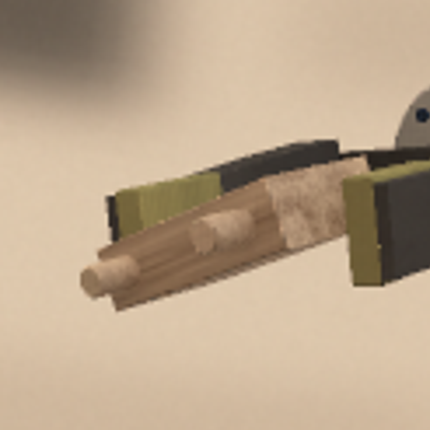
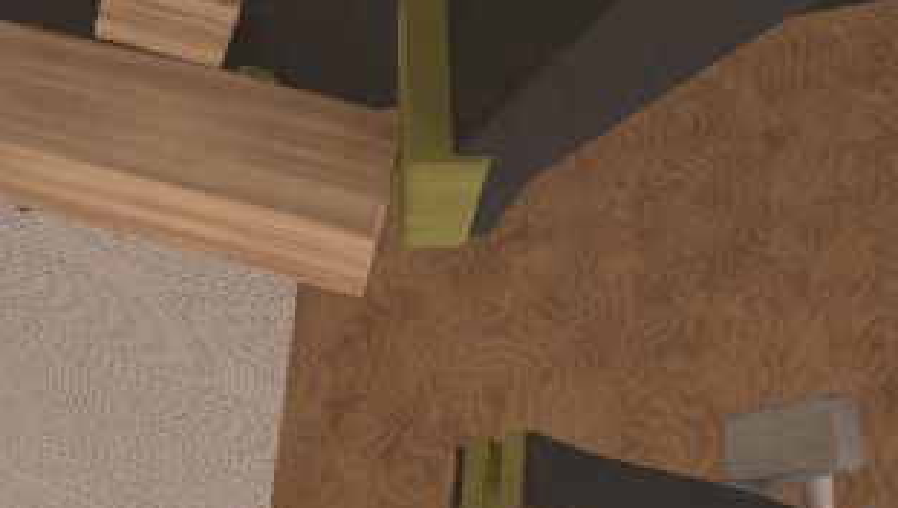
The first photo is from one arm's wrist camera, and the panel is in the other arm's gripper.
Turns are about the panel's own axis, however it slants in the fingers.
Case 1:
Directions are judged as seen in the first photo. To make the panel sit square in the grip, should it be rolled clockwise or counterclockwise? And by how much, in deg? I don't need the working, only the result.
Clockwise, 15.7°
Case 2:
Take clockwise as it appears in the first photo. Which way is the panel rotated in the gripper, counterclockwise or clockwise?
Counterclockwise
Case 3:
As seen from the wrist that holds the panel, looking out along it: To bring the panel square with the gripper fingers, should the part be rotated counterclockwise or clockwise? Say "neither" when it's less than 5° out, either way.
Counterclockwise
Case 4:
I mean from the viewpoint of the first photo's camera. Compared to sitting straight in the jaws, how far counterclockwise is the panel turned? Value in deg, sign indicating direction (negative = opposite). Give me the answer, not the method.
15.7
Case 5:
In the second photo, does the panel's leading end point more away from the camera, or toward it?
Away
